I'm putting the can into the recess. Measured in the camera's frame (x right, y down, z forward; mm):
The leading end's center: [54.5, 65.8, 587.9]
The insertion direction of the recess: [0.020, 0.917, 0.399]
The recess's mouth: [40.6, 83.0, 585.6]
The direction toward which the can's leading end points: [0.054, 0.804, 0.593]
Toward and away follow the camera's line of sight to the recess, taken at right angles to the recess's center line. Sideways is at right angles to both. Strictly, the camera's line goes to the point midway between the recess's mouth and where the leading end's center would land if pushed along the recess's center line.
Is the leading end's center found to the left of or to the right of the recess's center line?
right

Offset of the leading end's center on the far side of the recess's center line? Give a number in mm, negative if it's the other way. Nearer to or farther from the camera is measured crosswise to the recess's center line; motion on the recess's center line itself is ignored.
10.1

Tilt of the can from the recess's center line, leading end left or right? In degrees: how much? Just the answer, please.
1 deg right

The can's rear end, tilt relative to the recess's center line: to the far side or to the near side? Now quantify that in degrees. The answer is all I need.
13 deg to the near side
